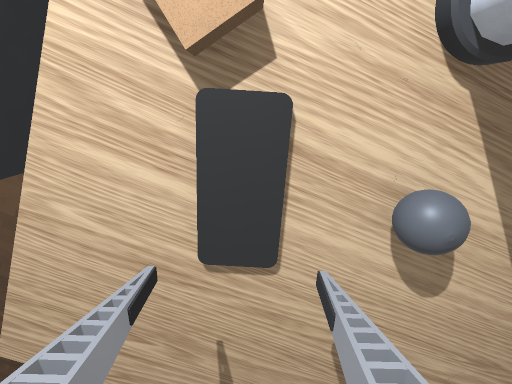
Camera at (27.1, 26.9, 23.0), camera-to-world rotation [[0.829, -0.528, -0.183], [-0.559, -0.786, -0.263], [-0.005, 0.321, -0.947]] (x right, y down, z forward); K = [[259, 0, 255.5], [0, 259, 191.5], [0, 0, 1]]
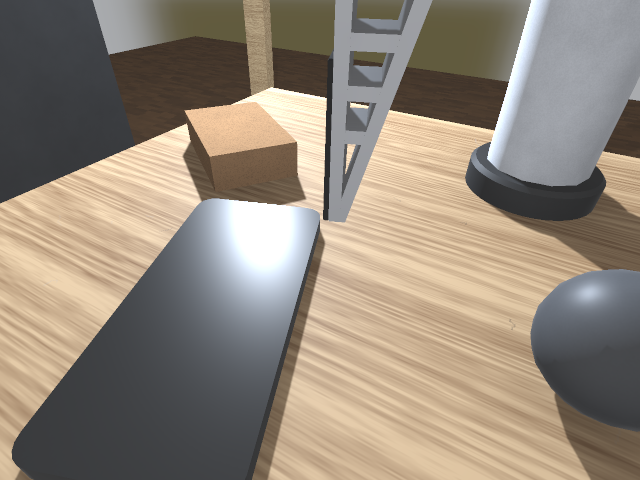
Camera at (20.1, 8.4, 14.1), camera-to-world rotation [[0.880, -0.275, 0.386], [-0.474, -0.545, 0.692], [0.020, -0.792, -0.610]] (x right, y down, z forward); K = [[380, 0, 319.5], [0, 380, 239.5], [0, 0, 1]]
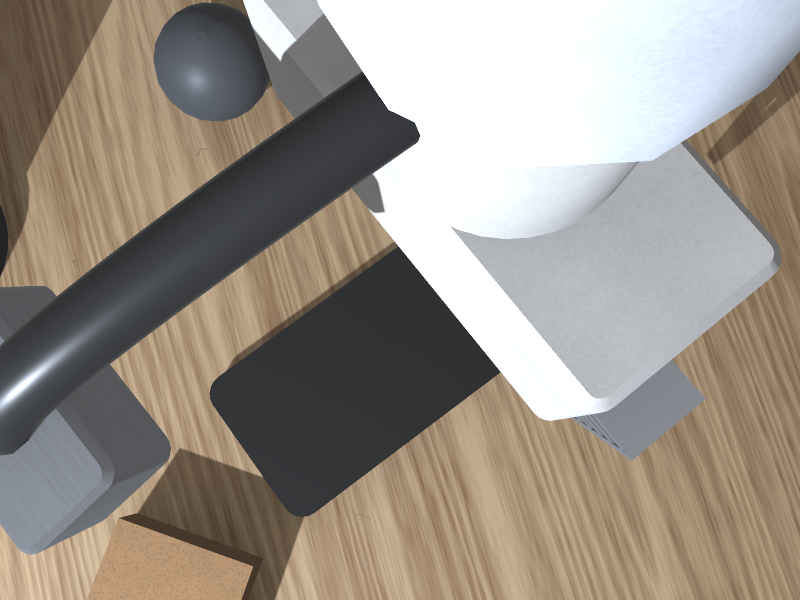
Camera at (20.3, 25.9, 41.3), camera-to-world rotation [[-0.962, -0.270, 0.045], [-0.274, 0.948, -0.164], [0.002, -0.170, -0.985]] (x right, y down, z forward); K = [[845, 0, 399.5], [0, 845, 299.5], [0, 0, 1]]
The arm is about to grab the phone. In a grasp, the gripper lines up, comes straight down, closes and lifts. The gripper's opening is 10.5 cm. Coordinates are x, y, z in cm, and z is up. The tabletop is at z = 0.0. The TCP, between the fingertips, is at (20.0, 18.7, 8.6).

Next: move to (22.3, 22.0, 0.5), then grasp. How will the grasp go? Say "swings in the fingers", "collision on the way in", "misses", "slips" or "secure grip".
secure grip

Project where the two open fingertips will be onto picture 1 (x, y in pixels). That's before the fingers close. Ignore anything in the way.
(185, 180) and (301, 183)
